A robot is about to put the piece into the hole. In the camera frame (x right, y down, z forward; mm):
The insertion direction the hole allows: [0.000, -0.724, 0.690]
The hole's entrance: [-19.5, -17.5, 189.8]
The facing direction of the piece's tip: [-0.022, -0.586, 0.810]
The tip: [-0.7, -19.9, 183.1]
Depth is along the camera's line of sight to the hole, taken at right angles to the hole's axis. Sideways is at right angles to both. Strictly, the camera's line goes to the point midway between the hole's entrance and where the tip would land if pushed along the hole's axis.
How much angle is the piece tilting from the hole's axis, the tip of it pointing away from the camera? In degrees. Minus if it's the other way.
11
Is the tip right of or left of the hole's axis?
Right
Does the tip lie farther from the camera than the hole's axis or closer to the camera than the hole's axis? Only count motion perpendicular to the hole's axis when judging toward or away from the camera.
Closer
